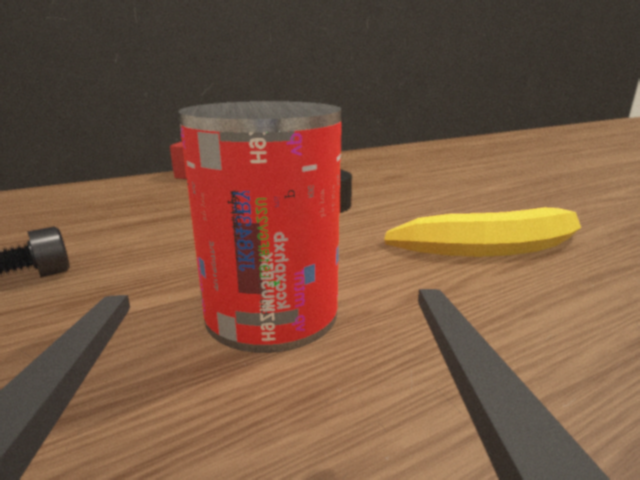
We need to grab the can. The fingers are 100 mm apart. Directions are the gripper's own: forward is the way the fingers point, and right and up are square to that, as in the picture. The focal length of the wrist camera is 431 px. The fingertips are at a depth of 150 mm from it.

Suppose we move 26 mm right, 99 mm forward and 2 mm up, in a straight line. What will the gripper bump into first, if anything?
The can

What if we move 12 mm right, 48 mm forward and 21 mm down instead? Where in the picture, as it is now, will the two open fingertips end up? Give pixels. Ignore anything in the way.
[200, 286] and [413, 282]

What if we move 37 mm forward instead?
[161, 255] and [396, 251]
